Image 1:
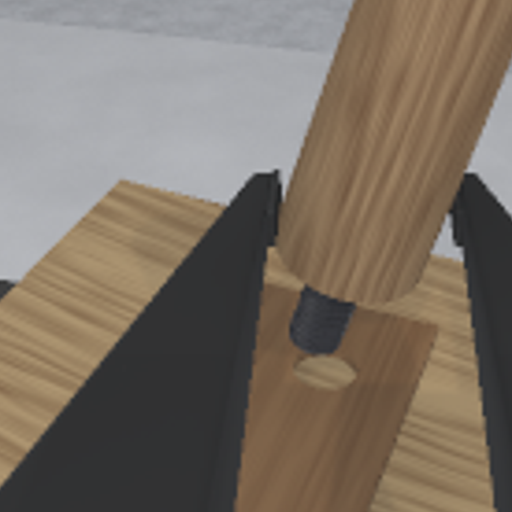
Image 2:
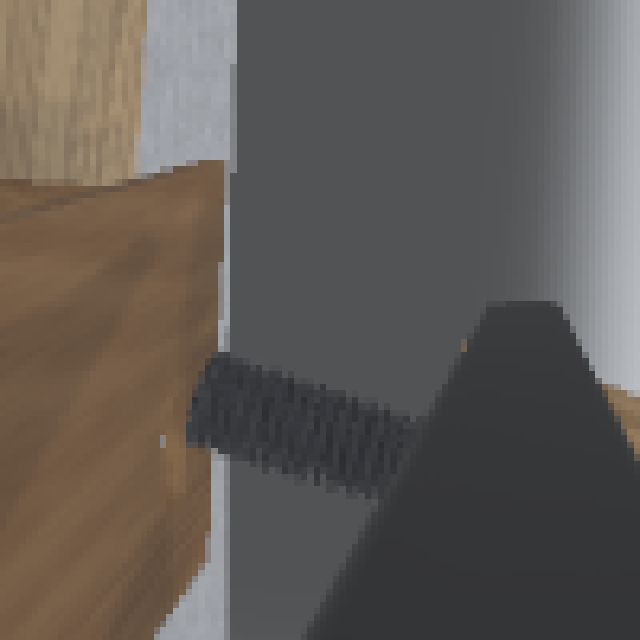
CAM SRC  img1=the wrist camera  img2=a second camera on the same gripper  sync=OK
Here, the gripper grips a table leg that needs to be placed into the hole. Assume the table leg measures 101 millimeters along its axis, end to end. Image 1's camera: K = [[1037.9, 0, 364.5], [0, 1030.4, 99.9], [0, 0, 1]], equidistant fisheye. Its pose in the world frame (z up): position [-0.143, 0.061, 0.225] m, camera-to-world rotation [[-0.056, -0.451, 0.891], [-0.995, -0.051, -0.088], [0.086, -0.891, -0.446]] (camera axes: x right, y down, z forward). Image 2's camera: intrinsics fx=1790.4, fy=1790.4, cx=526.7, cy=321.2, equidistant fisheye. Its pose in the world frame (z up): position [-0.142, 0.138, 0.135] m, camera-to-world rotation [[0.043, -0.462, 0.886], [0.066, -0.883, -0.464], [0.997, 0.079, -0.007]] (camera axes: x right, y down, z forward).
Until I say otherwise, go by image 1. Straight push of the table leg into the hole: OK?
No. Tilt the table leg's tail end 12.0° to the left and 5.4° away from the viewer, pivoting on its leading end. Shift the table leg 2.4 mm to the right and 6.9 mm toward the viewer. Then guide it straight in.
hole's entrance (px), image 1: [325, 367]
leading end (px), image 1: [314, 336]
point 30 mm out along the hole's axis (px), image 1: [337, 228]
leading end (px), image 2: [202, 397]
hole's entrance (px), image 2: [175, 452]
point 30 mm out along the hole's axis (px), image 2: [500, 480]
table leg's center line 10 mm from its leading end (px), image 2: [301, 430]
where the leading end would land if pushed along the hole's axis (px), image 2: [190, 396]
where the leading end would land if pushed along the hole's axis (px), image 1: [313, 341]

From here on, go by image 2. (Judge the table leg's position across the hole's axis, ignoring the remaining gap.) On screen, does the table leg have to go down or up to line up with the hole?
Down
